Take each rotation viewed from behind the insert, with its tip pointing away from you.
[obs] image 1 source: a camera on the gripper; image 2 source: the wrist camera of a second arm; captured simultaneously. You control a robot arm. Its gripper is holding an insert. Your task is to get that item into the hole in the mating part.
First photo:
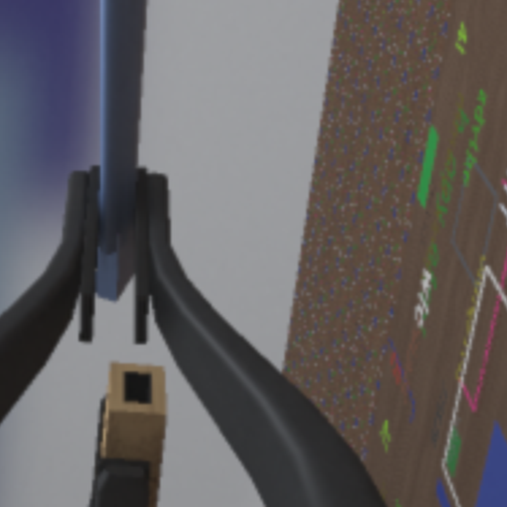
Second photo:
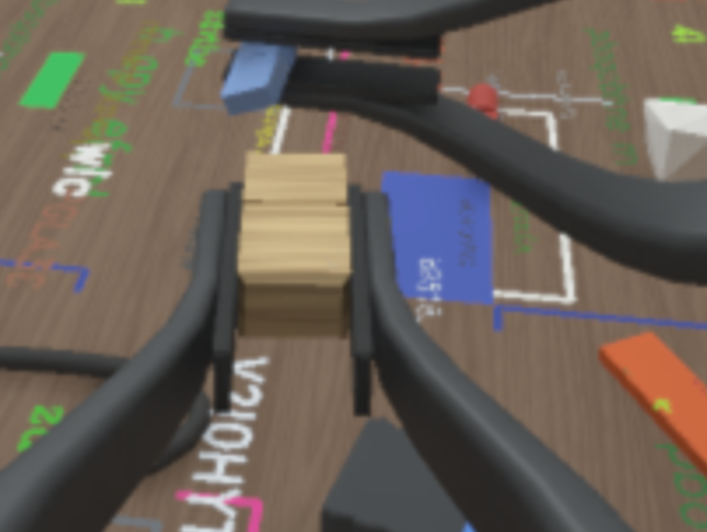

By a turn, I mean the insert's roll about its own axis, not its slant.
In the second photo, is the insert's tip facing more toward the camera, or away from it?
Toward
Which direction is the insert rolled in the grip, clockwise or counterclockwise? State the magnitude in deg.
22 degrees clockwise
